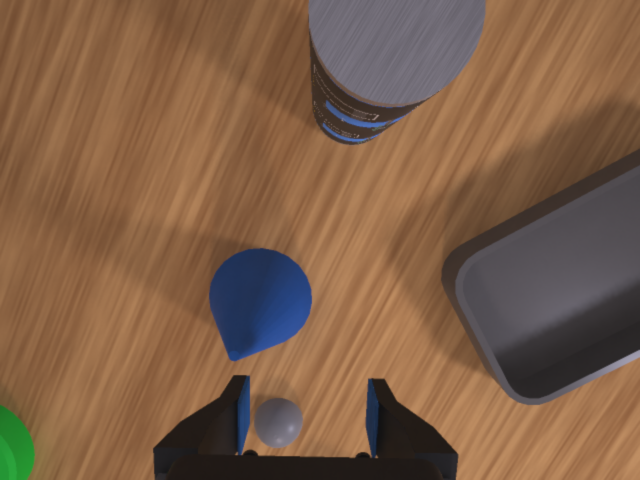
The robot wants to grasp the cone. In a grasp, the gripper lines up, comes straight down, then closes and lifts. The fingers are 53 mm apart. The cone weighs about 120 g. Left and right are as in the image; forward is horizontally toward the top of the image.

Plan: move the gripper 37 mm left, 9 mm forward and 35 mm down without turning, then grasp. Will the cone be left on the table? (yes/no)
no
